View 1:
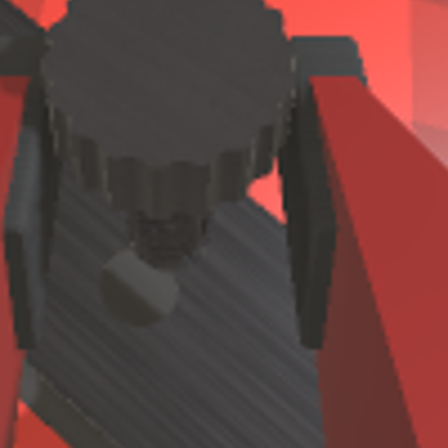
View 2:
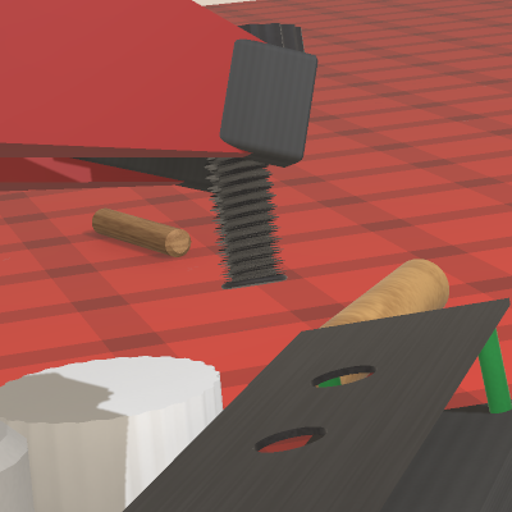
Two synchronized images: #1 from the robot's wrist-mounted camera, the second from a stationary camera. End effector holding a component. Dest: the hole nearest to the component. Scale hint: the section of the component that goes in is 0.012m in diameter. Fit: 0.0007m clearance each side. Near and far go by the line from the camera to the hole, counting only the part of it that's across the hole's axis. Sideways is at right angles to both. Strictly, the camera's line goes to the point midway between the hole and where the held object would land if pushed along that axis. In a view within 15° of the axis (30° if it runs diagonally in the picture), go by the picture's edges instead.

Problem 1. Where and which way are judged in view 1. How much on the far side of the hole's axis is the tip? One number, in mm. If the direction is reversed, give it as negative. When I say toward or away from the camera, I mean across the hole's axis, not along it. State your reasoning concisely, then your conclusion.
View 1: tip at [169, 234], hole at [139, 286]
View 2: tip at [254, 284], hole at [290, 439]
Let g be the gap along the axis, d the offset away from view 1's camera, and s the offset to the right in view 1
s ≈ 0.4 mm
In view 1 it looks 8.4 mm out along the axis: 0.3 g + 0.95 d = 8.4
In view 2 it looks 27.3 mm out along the axis: 0.97 g - 0.03 d - 0.25 s = 27.3
Solving: g = 28.2 mm, d = -0.1 mm
Answer: -0.1

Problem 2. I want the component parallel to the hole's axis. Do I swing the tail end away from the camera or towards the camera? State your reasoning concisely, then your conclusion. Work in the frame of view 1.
Tip at [169, 234]
30 mm back along its center line: [169, 122]
If it were straight, that would be at [212, 154]
The difference has a component of 11.1 px away from the camera
At about 7.46 px/mm, that's 11.1 / 7.46 = 1.5 mm
Its tail end leans asin(1.5 / 30) = 3° that way, so its tip points towards the camera
Answer: Towards

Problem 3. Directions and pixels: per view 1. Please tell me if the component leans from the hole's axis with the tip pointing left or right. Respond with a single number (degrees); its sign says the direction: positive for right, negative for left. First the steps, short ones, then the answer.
Tip at [169, 234]
30 mm back along its center line: [169, 122]
If it were straight, that would be at [212, 154]
The difference has a component of 53.3 px left
At about 8.28 px/mm, that's 53.3 / 8.28 = 6.4 mm
Its tail end leans asin(6.4 / 30) = 12° that way, so its tip points right
Answer: 12
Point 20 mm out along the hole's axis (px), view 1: [158, 249]
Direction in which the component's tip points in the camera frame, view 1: [0.00, 0.63, 0.78]
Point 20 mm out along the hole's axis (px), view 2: [266, 330]
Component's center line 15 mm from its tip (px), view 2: [242, 199]
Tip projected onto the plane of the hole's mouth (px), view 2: [288, 440]
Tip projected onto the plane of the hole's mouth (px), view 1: [140, 288]
